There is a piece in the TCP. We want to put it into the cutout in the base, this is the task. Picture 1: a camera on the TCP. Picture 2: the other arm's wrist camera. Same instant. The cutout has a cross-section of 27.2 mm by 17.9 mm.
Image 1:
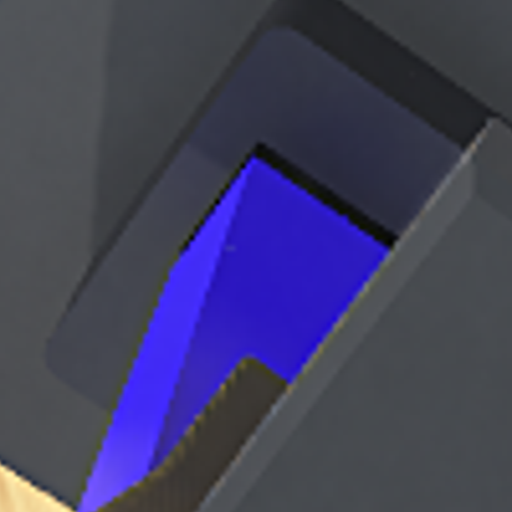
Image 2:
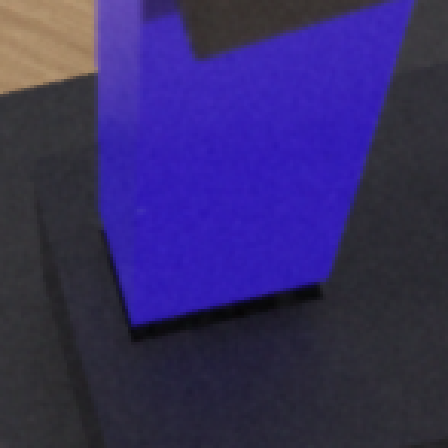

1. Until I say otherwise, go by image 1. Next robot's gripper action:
It's lined up and straight, so push it straight in.
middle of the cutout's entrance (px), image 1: [307, 258]
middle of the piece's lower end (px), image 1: [303, 275]
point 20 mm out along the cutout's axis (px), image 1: [296, 315]
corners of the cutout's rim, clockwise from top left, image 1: [259, 140], [438, 264], [355, 372], [178, 253]
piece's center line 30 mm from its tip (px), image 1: [284, 370]
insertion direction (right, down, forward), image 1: [-0.12, -0.33, 0.94]
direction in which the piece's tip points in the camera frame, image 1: [-0.12, -0.34, 0.93]
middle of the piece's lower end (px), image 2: [212, 244]
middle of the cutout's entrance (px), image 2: [210, 263]
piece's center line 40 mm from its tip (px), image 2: [234, 84]
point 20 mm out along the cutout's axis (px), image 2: [219, 194]
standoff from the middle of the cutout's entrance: 6.2 mm
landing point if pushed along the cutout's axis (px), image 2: [209, 264]
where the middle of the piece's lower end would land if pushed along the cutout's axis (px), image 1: [306, 259]
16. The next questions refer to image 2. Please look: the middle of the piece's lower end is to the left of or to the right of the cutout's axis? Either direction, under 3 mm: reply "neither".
neither
